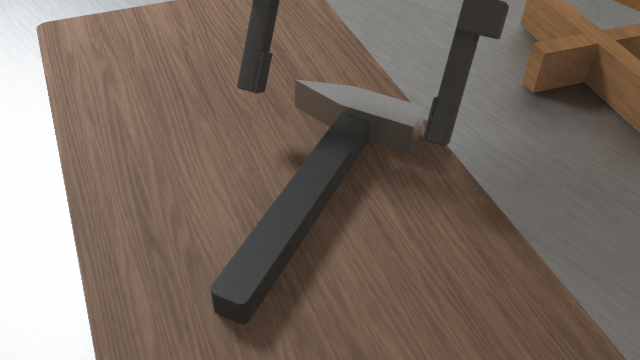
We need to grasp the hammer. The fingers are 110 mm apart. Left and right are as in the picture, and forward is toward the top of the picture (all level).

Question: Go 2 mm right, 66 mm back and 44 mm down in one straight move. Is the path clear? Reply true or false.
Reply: false
